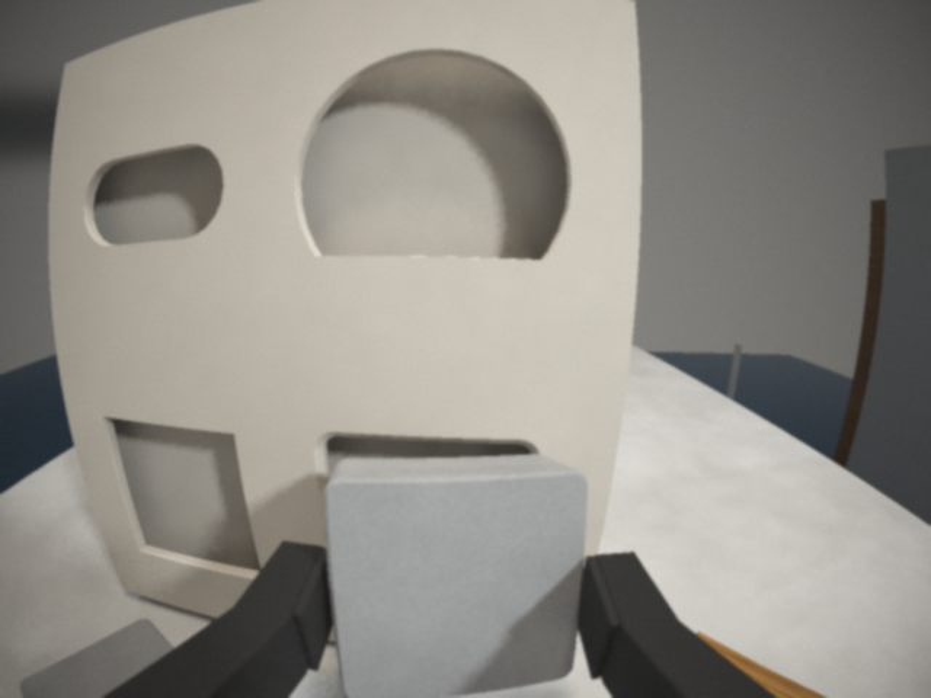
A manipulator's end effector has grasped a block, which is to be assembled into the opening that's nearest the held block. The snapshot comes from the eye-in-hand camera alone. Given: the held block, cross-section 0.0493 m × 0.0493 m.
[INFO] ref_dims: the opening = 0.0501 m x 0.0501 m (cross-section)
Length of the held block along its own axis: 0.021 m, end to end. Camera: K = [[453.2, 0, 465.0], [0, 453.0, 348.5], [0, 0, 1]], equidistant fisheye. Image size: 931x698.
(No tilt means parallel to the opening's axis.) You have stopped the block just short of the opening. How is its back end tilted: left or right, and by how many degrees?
Right, 10°

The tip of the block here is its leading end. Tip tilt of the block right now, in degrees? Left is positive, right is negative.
+10°

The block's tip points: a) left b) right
a

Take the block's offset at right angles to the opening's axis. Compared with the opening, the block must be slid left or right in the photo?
Left

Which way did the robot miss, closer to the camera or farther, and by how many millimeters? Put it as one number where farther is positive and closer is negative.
-1 mm

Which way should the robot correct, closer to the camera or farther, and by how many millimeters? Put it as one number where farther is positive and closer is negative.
+1 mm

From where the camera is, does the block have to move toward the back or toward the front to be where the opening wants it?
back

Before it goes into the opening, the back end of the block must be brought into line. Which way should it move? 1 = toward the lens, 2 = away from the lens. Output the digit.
2

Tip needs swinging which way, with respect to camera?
Toward the camera.
